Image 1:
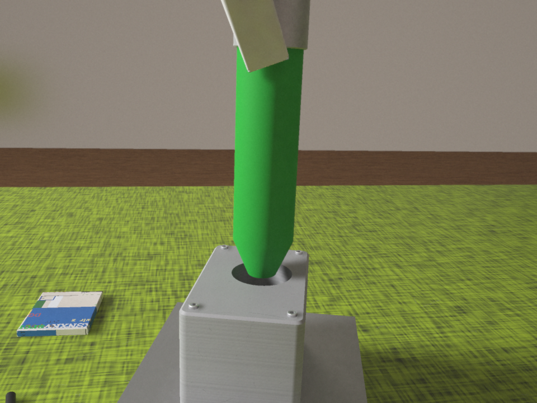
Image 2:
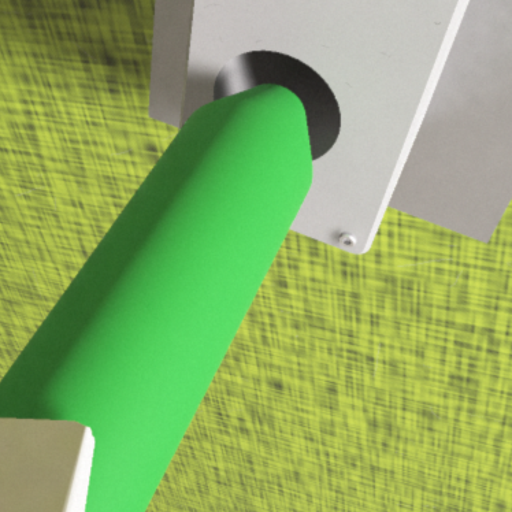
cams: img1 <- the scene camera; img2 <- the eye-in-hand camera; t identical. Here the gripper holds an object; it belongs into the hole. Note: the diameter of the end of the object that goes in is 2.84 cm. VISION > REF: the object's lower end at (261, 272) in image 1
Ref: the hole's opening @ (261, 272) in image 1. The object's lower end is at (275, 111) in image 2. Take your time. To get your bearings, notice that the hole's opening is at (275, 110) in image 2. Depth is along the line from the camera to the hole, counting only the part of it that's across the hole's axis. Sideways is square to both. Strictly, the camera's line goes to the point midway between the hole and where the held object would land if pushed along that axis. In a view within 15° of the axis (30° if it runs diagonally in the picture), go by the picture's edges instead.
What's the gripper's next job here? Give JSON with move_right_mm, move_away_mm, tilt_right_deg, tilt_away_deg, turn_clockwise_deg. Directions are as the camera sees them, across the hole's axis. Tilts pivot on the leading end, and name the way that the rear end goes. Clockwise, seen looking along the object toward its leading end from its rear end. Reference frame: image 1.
{"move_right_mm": 0.0, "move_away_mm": -0.1, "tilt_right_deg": 0, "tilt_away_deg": 0, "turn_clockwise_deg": 0}
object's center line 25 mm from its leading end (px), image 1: (263, 222)
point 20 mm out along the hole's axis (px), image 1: (263, 233)
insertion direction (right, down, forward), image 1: [-0.04, 0.96, 0.27]
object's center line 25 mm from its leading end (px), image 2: (231, 183)
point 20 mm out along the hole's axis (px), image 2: (240, 167)
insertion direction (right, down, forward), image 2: [0.39, -0.68, 0.62]
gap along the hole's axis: 0.2 mm
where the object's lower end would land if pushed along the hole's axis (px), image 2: (275, 110)
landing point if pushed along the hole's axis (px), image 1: (261, 272)
